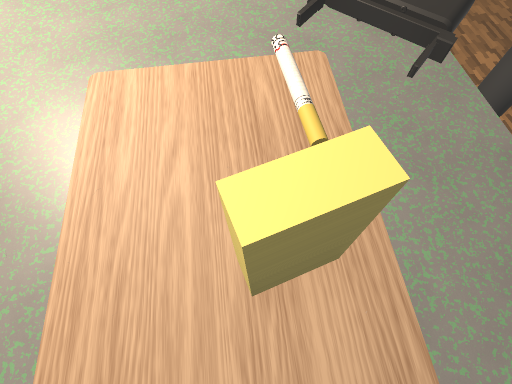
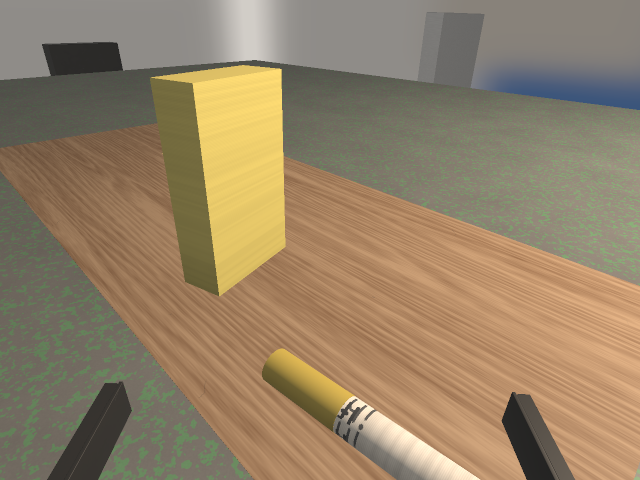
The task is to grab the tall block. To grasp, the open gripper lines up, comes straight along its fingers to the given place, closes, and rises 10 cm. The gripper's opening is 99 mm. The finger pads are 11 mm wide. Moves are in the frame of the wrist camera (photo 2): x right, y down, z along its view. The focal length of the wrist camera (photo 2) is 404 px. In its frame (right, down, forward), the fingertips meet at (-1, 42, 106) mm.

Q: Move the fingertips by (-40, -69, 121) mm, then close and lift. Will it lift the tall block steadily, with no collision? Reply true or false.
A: true

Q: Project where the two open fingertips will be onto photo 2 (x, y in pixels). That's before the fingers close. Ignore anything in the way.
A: (159, 189) and (335, 194)

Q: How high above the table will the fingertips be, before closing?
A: 60 mm

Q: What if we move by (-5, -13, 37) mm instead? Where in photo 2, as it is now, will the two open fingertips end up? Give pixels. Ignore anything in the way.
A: (164, 319) and (444, 327)
